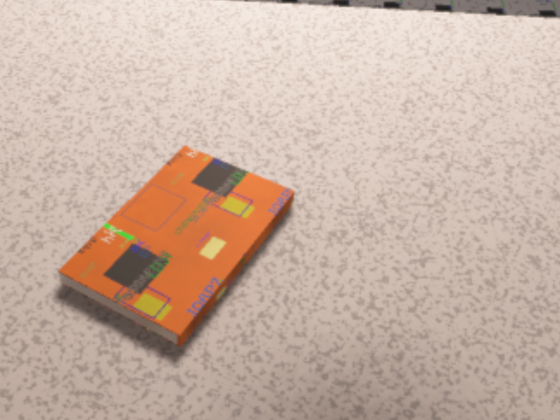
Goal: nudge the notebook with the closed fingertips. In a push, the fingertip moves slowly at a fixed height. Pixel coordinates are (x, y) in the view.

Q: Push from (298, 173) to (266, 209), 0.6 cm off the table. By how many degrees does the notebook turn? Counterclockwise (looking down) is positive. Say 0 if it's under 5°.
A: -8
